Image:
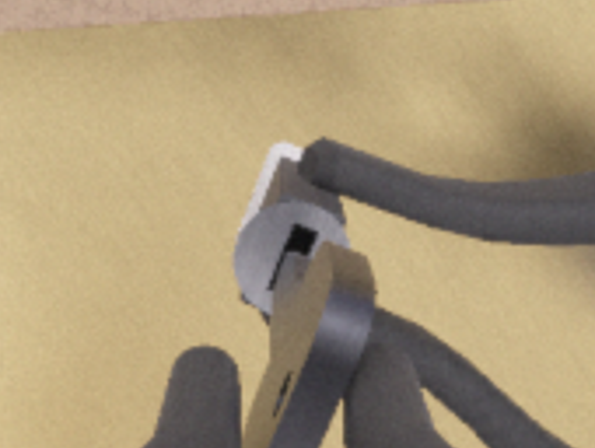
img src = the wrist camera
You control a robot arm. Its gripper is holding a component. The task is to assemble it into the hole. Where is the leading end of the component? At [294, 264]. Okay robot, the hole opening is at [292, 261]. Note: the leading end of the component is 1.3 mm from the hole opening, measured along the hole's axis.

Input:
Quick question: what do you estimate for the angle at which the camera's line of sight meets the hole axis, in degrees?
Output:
13.6
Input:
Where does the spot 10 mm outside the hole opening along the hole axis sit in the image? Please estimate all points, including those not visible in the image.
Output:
[294, 282]
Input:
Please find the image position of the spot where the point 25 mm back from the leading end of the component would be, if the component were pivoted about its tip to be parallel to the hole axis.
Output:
[298, 325]
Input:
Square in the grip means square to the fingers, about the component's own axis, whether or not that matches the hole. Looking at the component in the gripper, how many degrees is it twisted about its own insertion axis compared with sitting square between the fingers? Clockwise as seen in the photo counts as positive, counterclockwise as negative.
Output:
22.3°
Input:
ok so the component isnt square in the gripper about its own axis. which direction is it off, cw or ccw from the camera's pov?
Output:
cw
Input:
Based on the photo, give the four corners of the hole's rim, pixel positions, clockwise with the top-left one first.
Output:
[293, 222], [319, 232], [291, 299], [266, 289]
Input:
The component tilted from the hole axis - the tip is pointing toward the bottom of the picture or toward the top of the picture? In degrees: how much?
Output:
0.2° down
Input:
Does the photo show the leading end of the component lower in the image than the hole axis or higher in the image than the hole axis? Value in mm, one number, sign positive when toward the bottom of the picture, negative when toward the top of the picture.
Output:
+0.1
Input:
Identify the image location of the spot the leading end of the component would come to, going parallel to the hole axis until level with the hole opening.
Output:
[294, 261]
